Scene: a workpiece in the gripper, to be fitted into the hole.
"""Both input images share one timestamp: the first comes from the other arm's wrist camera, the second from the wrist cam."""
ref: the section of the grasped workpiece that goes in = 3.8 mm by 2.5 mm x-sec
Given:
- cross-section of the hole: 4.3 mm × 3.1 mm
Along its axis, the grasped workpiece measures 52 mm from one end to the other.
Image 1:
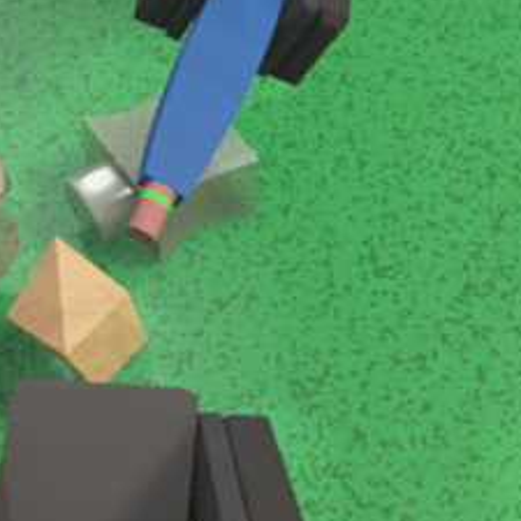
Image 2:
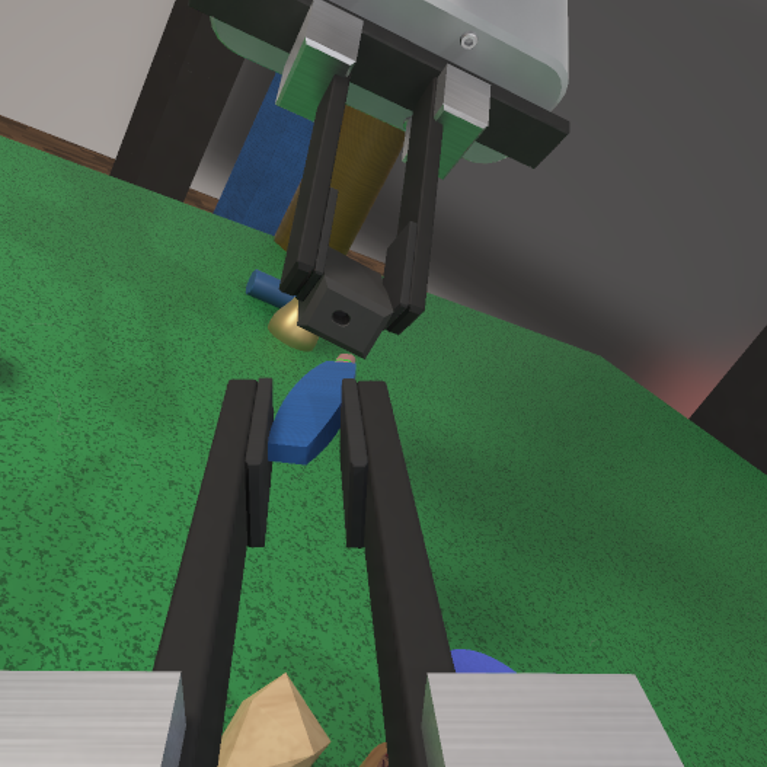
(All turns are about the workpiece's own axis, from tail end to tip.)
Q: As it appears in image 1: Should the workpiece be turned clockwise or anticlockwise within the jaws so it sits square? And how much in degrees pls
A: Clockwise, 0.7°

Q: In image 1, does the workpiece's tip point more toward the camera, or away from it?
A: Toward
